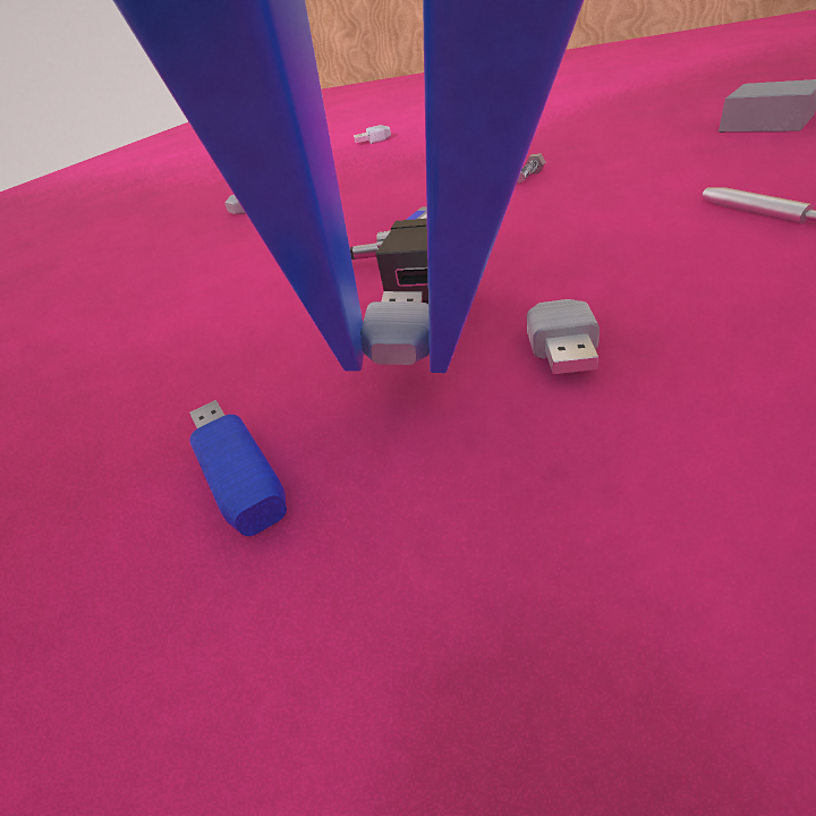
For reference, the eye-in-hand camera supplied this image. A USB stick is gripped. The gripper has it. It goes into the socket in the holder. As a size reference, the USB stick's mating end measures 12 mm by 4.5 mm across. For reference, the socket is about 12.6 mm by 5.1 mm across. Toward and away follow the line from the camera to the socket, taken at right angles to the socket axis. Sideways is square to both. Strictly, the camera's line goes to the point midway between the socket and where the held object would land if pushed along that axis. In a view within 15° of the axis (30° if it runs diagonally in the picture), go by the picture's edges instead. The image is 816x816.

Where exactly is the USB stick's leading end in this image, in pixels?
(403, 297)
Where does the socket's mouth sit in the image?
(416, 276)
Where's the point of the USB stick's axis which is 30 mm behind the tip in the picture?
(394, 351)
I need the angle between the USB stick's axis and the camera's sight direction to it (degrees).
27.8°
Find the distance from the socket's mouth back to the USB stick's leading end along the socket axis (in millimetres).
10.2 mm
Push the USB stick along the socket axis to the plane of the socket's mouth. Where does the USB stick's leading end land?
(410, 282)
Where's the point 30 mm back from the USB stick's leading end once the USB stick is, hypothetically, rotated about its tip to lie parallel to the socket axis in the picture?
(374, 352)
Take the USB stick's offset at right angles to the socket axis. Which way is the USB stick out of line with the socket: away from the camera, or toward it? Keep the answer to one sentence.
It is out of line away from the camera.
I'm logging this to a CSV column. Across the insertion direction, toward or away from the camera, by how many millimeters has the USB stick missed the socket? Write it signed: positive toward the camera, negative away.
-2.8
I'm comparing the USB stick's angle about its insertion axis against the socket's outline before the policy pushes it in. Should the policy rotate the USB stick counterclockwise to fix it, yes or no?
Yes.
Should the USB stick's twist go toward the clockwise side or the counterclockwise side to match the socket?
counterclockwise
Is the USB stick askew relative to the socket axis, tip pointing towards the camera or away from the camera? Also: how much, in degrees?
away, 5.9°
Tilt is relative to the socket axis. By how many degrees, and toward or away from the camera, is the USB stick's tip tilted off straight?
5.9 degrees, away from the camera.
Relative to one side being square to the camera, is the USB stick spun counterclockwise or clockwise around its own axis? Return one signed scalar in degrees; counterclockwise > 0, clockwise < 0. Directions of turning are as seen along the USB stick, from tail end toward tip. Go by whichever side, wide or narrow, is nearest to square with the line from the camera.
10.4
